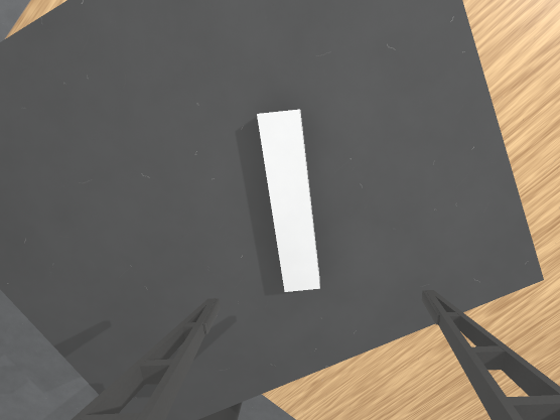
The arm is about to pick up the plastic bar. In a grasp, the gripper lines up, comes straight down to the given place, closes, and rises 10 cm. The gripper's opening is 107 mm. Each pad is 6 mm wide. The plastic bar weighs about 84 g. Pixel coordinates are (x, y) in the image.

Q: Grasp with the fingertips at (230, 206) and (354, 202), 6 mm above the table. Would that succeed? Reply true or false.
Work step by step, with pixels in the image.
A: Way in: clear.
The fingers overlap it by 13 mm from their tips.
Width at the pads: 31 mm
Once gripped, the pads press on it head-on.
Weight: about 84 g
Center of mass: (292, 206), 1 mm horizontally from the middle of where it's gripped
The pads can hold that.
Answer: true
